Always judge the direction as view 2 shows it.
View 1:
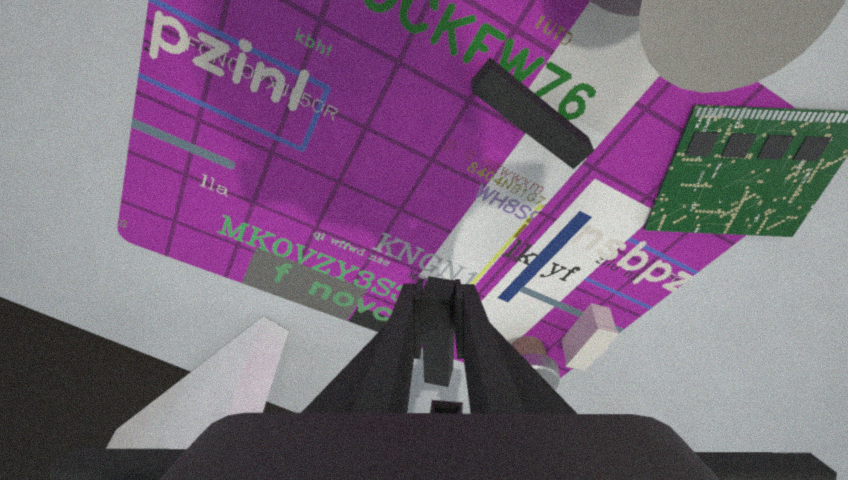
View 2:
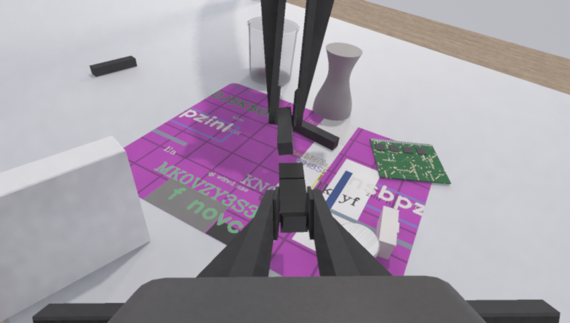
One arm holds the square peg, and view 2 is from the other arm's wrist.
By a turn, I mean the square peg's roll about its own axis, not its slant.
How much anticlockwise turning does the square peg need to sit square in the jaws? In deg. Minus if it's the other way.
-13
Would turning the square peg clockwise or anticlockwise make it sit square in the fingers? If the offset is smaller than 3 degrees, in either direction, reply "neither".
clockwise
